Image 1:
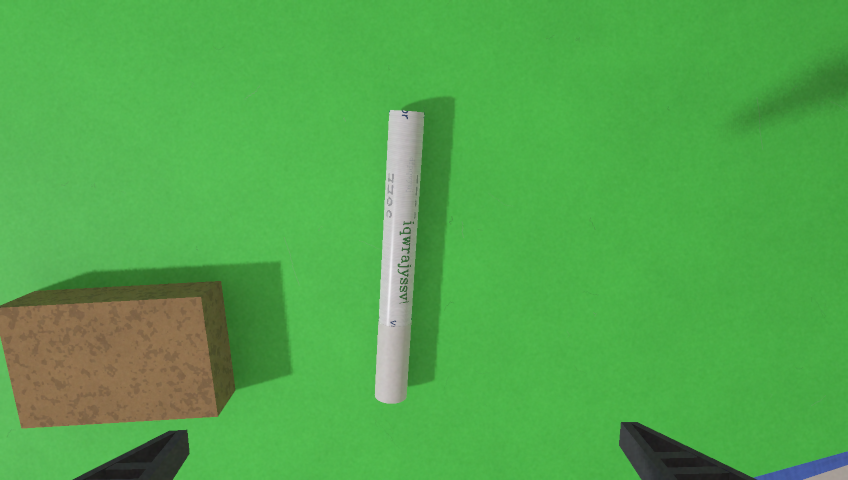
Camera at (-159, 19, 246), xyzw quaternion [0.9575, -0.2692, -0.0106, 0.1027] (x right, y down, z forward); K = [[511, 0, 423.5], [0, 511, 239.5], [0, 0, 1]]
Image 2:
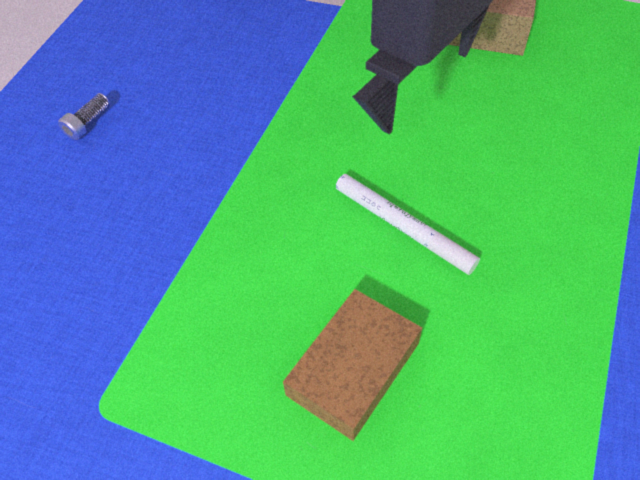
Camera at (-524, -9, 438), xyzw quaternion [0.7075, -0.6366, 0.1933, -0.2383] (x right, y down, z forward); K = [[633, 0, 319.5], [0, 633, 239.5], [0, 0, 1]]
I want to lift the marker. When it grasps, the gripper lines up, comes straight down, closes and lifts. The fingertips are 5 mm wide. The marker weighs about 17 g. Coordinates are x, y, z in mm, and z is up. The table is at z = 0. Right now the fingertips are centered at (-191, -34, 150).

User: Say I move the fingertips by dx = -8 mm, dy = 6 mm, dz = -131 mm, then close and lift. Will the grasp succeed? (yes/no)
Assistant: no

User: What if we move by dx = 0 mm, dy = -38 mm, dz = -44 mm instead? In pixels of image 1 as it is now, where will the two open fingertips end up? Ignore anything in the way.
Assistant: (324, 450) and (615, 444)

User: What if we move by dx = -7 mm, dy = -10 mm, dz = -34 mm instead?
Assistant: (240, 410) and (563, 405)
